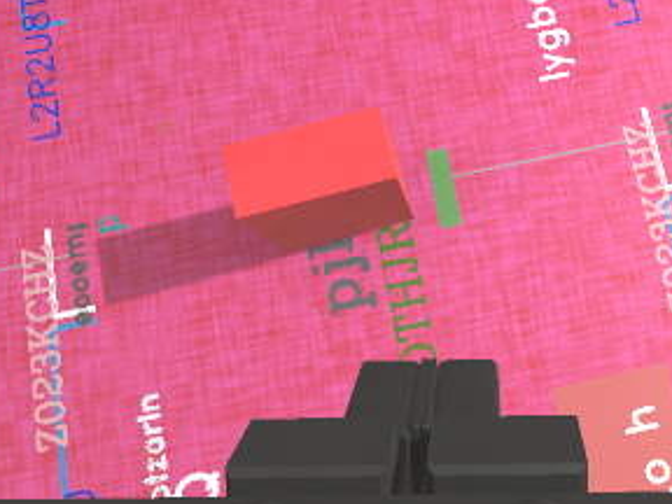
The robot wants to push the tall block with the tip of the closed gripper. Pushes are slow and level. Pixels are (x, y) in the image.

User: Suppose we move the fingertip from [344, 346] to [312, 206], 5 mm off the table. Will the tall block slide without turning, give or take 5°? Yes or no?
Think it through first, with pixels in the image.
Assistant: In the image, it goes mostly up.
The center of mass is at [328, 186]. Projected to the push's height, it's at [342, 204].
The push's line passes left of the center of mass.
Pushing up, left of the center of mass, turns it clockwise.
Answer: No
